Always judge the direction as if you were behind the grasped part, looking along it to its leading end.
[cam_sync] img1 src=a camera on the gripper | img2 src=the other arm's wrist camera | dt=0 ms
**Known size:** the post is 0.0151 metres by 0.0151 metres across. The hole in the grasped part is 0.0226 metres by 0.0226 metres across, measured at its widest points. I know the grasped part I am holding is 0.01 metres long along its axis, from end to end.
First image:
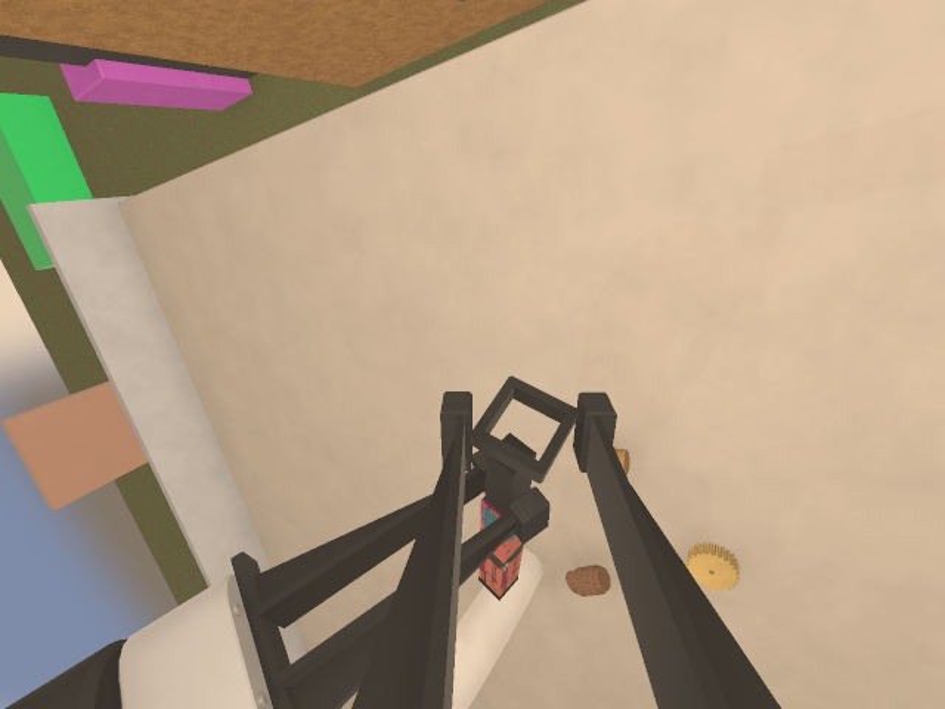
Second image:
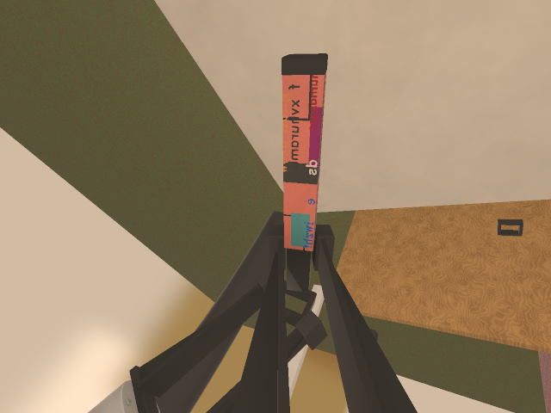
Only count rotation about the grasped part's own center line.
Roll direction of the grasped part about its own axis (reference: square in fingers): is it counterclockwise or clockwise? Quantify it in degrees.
Clockwise, 31°
